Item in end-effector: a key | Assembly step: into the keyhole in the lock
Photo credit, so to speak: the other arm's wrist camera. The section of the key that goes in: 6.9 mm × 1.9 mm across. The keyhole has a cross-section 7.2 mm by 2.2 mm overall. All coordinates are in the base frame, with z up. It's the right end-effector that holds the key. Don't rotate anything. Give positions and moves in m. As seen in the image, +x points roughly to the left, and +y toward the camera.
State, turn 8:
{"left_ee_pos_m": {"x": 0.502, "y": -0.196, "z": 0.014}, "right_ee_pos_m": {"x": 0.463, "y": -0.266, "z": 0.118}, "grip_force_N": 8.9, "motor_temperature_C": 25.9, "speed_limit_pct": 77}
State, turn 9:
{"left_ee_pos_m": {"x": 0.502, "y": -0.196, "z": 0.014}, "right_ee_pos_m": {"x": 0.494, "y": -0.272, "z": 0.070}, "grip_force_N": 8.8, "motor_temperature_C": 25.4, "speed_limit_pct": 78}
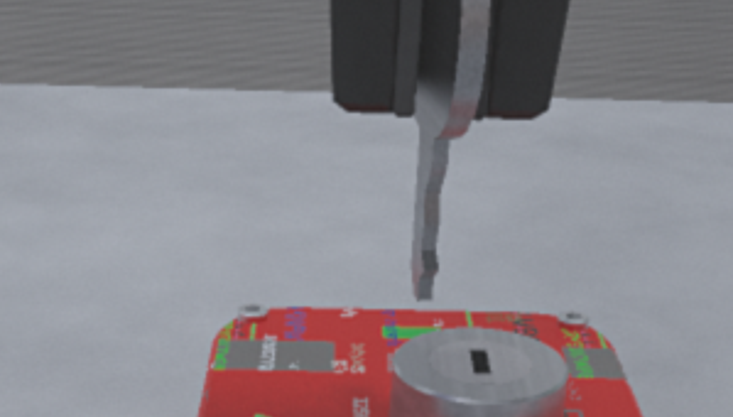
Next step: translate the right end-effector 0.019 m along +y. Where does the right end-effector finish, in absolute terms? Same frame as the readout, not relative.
{"x": 0.494, "y": -0.253, "z": 0.070}

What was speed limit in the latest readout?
78%

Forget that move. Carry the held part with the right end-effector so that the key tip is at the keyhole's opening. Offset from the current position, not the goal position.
{"x": -0.007, "y": 0.004, "z": -0.007}
